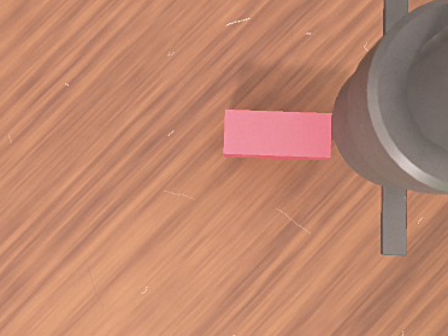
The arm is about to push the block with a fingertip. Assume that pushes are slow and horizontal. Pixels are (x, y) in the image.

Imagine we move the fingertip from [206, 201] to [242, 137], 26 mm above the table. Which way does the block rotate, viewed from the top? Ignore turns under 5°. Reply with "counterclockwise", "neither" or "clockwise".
clockwise
